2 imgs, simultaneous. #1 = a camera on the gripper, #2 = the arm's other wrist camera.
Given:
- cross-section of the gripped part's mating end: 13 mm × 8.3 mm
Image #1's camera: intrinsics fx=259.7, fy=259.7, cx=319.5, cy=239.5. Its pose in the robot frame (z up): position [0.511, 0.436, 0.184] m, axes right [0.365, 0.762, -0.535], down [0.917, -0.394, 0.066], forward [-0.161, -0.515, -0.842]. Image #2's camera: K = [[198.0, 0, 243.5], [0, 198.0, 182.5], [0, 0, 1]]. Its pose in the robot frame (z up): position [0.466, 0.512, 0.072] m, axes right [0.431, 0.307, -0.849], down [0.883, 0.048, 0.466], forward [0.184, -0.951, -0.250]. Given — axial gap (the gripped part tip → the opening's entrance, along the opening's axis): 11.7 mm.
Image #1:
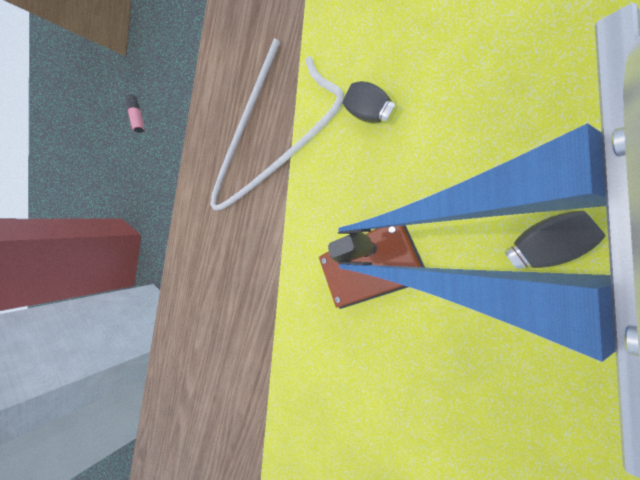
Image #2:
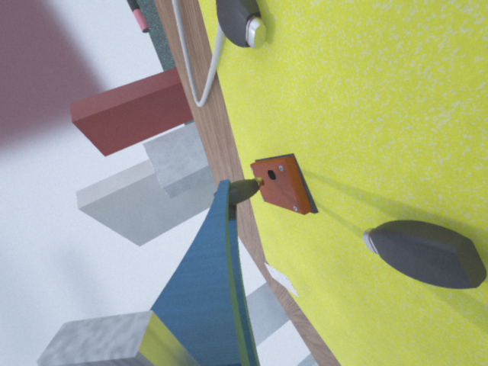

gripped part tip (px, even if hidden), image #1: (364, 249)
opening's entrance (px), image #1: (368, 249)
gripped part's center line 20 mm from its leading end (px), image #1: (352, 248)
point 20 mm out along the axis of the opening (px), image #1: (355, 250)
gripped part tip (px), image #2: (260, 181)
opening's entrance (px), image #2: (271, 174)
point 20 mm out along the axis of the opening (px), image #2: (250, 184)
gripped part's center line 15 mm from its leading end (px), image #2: (244, 188)
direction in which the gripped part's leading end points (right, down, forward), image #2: [0.86, -0.36, 0.36]
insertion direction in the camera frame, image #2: [0.88, -0.40, 0.26]
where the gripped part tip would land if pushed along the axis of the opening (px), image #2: (272, 175)
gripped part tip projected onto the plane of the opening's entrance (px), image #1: (371, 249)
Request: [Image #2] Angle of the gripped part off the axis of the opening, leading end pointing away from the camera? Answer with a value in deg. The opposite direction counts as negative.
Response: 6
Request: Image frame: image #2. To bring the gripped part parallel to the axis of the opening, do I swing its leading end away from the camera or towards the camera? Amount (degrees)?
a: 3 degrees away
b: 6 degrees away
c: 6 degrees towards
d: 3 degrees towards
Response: c
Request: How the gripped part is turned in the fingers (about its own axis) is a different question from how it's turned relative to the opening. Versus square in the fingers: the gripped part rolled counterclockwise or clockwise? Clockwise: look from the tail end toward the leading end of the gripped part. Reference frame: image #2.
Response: counterclockwise
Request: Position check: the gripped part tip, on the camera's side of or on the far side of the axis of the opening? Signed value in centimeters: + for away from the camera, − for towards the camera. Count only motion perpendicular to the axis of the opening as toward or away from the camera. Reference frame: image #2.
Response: -0.2
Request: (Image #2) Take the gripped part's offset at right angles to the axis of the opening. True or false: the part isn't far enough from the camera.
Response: True
